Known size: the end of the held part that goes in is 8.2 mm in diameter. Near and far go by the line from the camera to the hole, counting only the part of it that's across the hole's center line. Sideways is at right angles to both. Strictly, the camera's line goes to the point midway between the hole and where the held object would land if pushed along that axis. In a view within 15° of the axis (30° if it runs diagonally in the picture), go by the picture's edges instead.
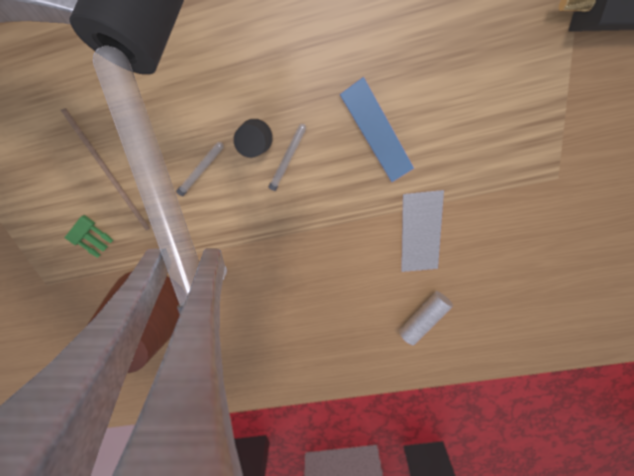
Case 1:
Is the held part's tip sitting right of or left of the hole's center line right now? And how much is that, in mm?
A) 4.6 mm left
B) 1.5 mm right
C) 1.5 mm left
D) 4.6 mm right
C

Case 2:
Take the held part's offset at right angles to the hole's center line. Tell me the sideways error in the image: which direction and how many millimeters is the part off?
Left, 1.5 mm

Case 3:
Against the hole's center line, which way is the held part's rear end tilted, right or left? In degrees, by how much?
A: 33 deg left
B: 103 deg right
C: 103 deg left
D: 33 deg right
D
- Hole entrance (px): (115, 49)
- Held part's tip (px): (106, 49)
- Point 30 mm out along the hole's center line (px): (69, 154)
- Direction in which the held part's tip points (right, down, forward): [-0.30, -0.95, -0.08]
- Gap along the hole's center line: 0.9 mm
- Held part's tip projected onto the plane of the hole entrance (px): (108, 46)
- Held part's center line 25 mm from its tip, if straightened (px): (68, 137)
